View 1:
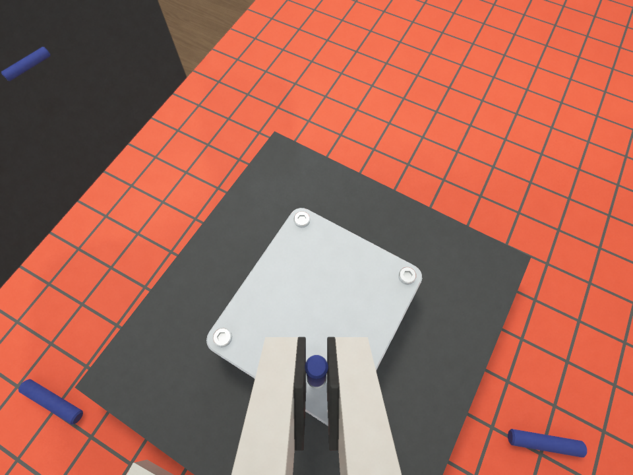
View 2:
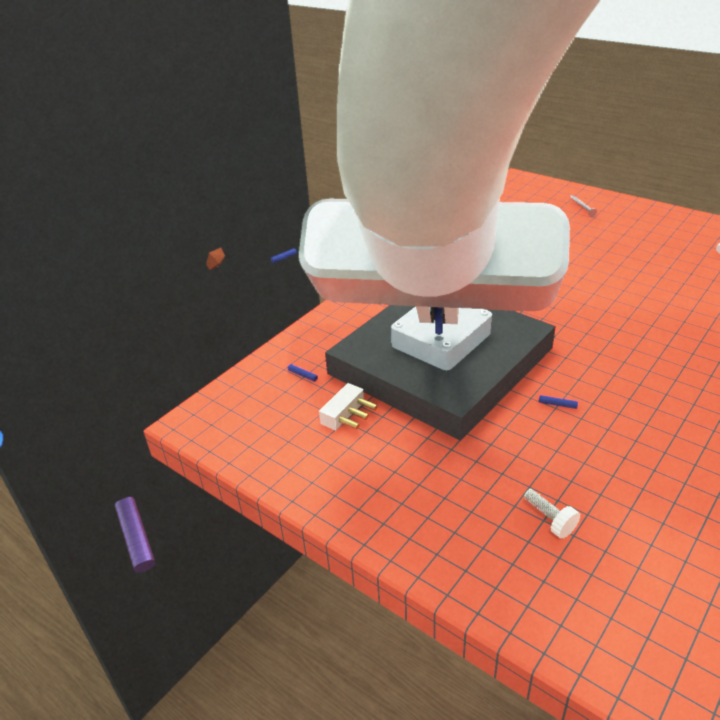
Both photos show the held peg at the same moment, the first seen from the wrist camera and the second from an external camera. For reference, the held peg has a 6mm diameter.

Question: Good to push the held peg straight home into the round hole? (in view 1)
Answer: Yes. It's lined up and straight, so guide it straight in.
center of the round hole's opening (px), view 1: [316, 377]
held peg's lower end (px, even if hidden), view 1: [316, 377]
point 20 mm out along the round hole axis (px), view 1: [316, 371]
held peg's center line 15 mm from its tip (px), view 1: [316, 372]
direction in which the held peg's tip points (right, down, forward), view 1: [0.00, 0.41, 0.91]
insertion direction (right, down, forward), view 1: [0.00, 0.41, 0.91]
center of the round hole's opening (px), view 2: [438, 337]
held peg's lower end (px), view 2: [438, 333]
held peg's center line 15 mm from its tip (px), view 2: [439, 316]
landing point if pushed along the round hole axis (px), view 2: [438, 338]
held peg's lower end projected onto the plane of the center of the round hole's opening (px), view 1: [316, 378]
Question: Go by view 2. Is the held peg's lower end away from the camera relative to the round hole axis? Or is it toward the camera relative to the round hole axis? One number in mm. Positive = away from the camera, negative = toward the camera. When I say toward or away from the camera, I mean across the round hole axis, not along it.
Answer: 0
